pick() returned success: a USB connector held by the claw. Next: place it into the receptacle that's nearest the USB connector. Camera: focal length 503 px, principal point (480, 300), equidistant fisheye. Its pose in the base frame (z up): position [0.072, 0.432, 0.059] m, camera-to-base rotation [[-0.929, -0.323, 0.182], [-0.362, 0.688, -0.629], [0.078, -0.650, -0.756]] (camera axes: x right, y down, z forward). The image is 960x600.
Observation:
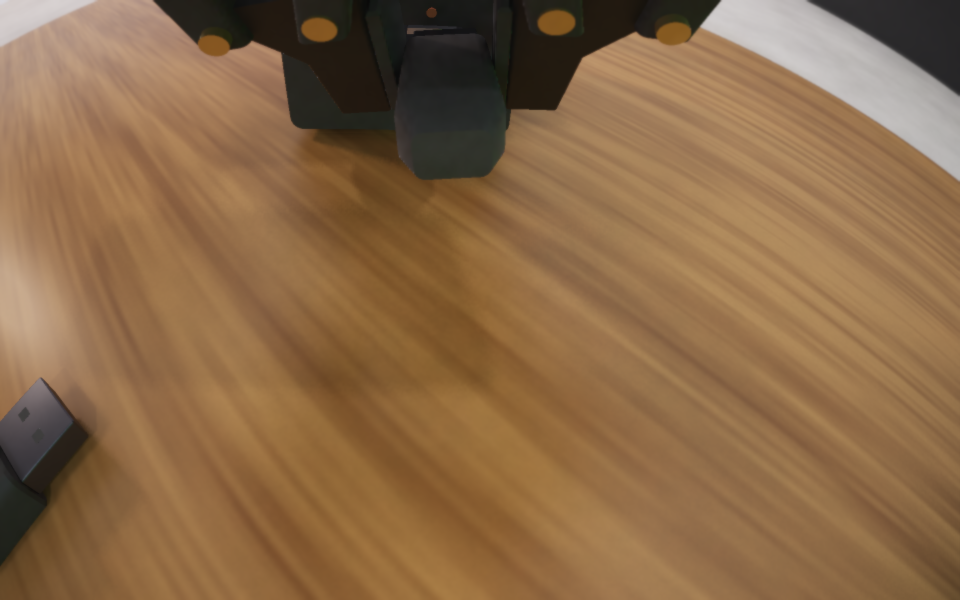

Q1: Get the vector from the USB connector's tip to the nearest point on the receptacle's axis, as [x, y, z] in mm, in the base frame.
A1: [2.7, 1.1, -0.2]
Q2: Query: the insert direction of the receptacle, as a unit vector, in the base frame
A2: [0.36, -0.93, 0.00]
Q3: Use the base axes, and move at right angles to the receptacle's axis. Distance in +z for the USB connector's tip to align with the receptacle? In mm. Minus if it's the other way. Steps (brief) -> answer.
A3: Move right ≈ -2.8 mm, along [-0.92, -0.36, -0.16]
Move away from the camera ≈ 0.6 mm, along [0.15, 0.06, -0.99]
z: -2.8 × -0.16 + 0.6 × -0.99 = -0.1 mm
=> -0.1
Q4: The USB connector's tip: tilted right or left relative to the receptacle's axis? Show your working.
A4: Tip at (445, 39)
30 mm back along its center line: (448, 100)
If it were straight, that would be at (433, 107)
The difference has a component of 14.0 px right
At about 6.91 px/mm, that's 14.0 / 6.91 = 2.0 mm
Its rear end leans asin(2.0 / 30) = 4° that way, so its tip points left
=> left
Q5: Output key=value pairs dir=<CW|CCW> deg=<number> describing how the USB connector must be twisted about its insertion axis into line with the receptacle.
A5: dir=CW deg=4
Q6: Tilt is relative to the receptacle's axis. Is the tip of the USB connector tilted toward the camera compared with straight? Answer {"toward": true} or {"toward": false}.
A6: {"toward": false}
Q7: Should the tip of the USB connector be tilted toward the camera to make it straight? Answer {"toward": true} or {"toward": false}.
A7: {"toward": true}
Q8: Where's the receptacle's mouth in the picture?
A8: (430, 36)
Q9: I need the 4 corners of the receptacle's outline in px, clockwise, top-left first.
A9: (399, 24), (463, 27), (461, 49), (399, 47)
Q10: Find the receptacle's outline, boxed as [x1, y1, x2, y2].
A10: [399, 24, 463, 49]
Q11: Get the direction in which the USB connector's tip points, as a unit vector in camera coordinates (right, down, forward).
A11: [-0.08, -0.73, 0.68]
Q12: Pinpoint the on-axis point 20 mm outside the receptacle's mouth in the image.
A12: (420, 76)
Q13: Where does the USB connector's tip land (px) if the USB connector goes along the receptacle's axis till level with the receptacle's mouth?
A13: (445, 36)
